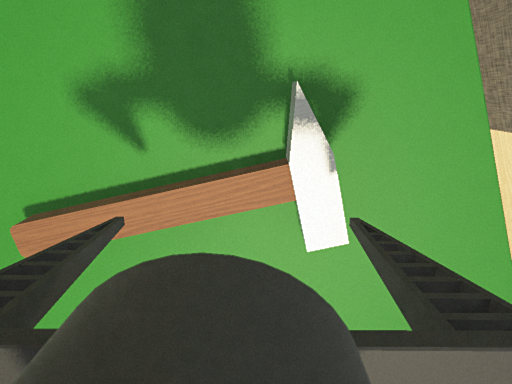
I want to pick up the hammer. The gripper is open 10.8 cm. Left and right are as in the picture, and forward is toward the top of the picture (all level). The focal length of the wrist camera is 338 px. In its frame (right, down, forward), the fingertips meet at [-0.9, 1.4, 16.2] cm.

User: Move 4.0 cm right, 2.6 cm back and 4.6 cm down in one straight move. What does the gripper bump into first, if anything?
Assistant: Nothing

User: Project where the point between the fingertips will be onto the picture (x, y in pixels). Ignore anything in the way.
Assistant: [304, 233]

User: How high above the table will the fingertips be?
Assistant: 2.1 cm
